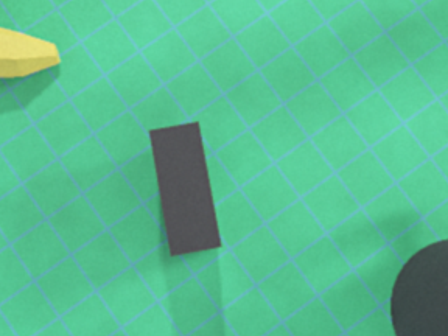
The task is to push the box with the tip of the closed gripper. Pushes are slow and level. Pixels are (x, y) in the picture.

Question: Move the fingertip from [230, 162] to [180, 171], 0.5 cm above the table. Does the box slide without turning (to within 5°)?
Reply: No.
